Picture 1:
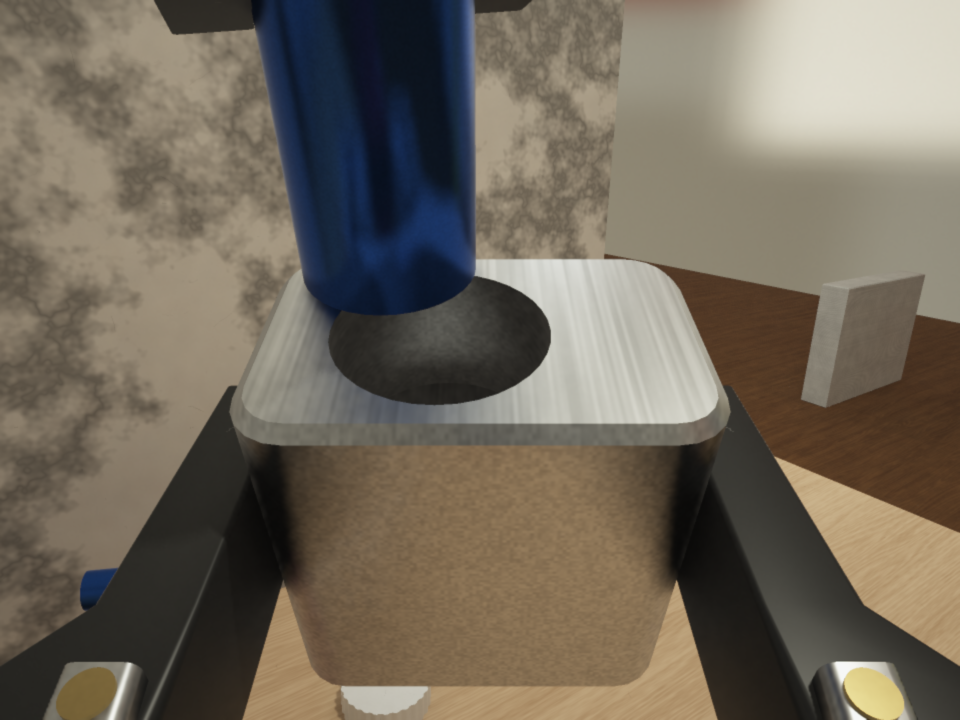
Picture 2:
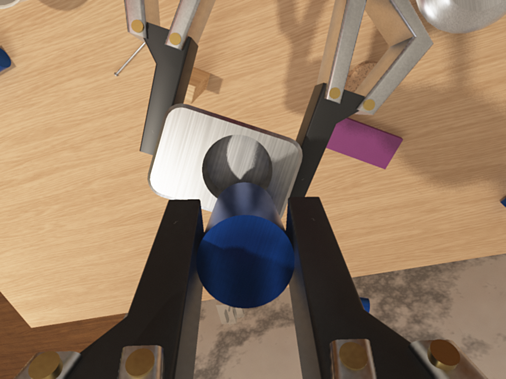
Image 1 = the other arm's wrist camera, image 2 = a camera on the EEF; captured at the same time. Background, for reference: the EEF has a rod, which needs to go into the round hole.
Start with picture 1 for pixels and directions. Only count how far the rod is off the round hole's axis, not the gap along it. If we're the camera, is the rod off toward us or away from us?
away from us

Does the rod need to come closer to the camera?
Yes.

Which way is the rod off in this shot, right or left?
It's off to the left.

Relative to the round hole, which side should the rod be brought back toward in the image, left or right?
Right
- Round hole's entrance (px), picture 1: (440, 330)
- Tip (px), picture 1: (390, 266)
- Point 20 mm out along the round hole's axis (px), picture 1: (433, 177)
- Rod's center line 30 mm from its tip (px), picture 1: (368, 38)
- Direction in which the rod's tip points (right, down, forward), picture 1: [0.00, 0.78, 0.62]
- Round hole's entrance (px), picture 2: (237, 170)
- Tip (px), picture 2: (244, 212)
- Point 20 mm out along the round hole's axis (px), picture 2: (236, 177)
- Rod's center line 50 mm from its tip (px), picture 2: (245, 258)
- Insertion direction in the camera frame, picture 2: [-0.03, -0.17, 0.99]
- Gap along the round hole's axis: 0 mm
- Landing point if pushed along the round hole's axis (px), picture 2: (244, 212)
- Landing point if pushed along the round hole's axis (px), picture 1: (390, 267)
